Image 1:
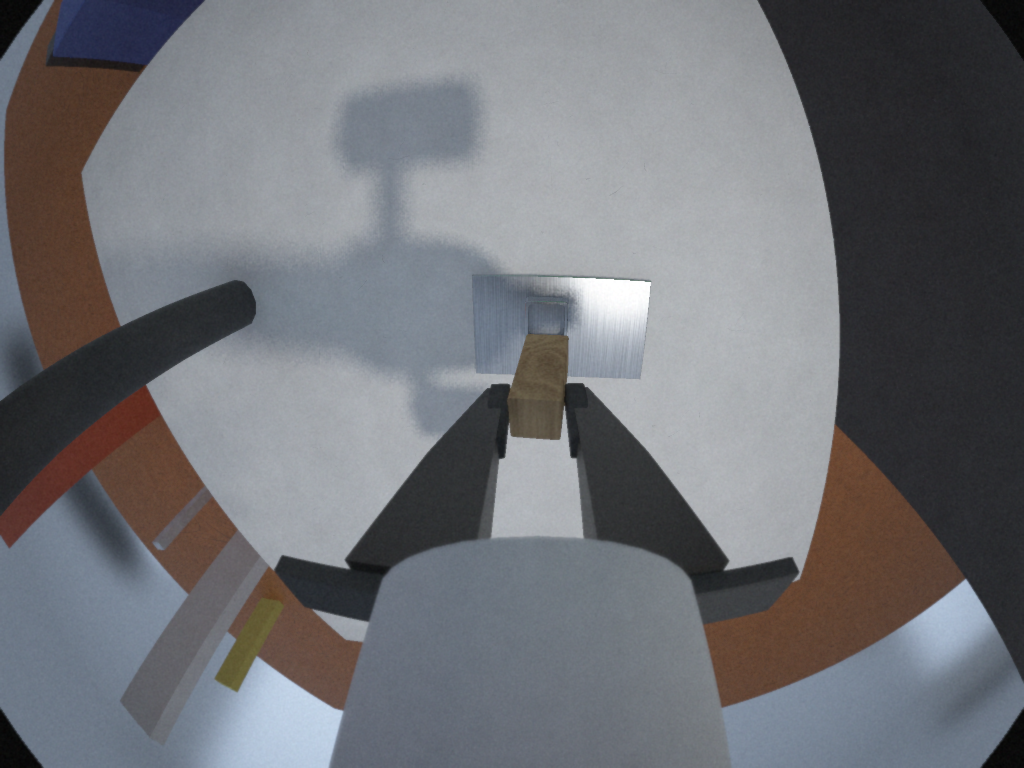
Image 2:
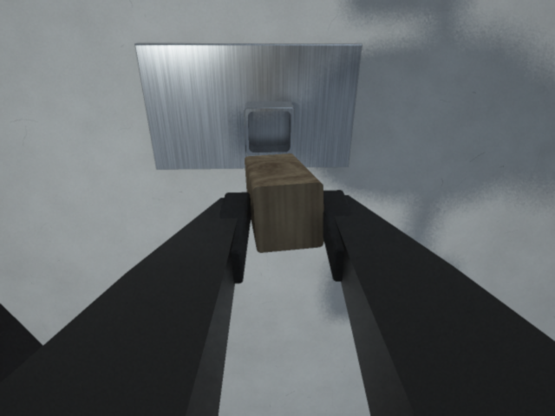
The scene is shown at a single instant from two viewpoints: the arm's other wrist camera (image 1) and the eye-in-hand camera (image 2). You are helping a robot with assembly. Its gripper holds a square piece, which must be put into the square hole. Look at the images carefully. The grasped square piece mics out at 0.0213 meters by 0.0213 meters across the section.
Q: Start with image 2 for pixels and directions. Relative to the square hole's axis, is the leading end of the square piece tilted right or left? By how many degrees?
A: left, 6°
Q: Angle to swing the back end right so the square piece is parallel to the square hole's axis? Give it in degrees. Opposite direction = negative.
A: -6
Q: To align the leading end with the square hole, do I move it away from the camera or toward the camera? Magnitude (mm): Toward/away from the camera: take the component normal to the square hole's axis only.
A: toward, 0.6 mm
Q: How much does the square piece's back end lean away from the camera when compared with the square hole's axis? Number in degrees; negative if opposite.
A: -12
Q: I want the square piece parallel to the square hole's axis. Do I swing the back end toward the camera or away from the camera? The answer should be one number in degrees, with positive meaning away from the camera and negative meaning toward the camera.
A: 12
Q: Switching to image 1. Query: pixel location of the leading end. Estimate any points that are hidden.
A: x=547, y=352
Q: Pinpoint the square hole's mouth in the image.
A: x=546, y=322
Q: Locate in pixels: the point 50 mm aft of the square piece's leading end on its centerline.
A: x=534, y=418
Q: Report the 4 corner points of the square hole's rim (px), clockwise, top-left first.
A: x=528, y=303, x=565, y=304, x=563, y=340, x=527, y=339
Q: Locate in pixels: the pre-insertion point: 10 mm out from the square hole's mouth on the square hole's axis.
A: x=546, y=326
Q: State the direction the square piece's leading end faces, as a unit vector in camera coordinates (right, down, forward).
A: [0.18, -0.60, 0.78]
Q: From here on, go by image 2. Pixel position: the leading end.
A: x=270, y=179
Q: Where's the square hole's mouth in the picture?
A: x=269, y=132
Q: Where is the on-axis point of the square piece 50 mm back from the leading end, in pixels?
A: x=289, y=217
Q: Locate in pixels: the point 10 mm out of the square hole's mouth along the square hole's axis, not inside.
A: x=270, y=138
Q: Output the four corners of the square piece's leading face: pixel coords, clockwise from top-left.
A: x=244, y=156, x=294, y=153, x=295, y=200, x=247, y=204
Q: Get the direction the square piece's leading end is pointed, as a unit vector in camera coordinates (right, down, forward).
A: [-0.13, -0.31, 0.94]
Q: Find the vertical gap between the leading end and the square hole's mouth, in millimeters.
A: 60.3 mm
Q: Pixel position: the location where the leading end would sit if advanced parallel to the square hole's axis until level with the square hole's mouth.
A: x=267, y=133
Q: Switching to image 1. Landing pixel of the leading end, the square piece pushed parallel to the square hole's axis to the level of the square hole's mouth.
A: x=548, y=321
